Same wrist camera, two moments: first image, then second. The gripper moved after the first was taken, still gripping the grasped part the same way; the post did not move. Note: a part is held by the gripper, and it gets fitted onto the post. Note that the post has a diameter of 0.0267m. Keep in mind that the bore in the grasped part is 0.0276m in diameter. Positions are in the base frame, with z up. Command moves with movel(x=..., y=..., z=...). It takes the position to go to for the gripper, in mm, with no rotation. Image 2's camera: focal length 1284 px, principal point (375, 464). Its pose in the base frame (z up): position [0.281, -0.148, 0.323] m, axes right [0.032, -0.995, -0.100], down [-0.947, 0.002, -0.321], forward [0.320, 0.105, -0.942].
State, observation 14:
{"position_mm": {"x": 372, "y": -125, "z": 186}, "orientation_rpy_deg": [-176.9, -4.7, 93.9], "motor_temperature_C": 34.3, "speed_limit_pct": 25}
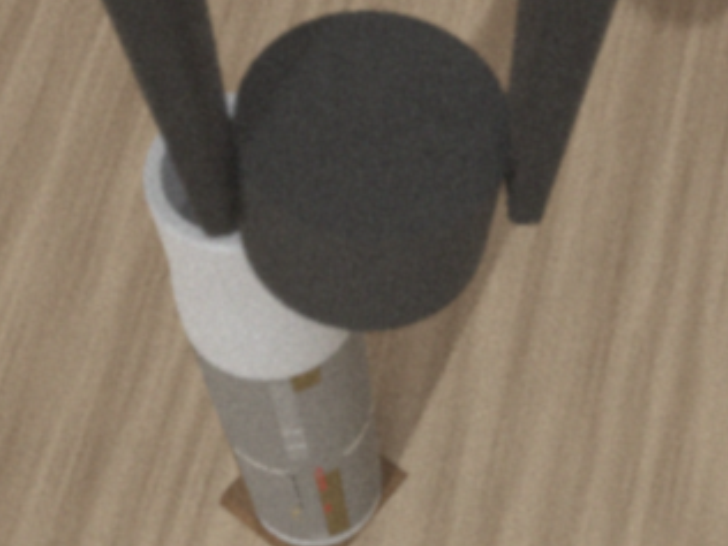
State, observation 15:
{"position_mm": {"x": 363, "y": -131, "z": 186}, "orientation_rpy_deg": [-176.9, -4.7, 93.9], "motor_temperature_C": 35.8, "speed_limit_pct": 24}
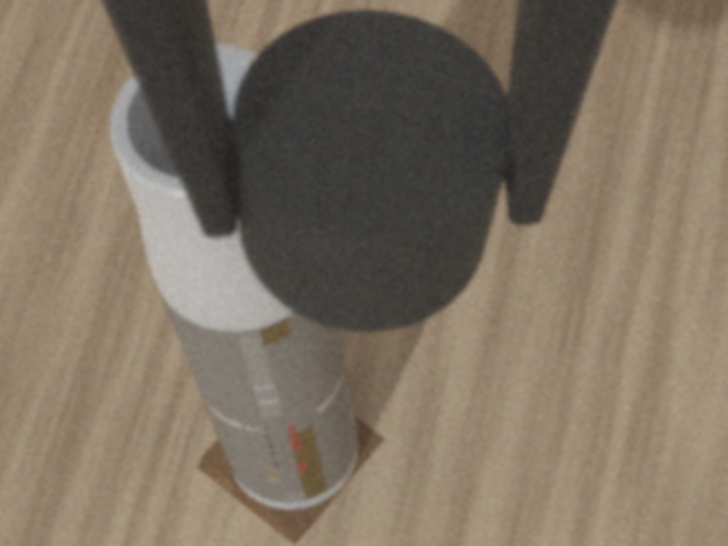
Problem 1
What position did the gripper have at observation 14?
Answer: {"x": 372, "y": -125, "z": 186}
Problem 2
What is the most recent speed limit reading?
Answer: 24%
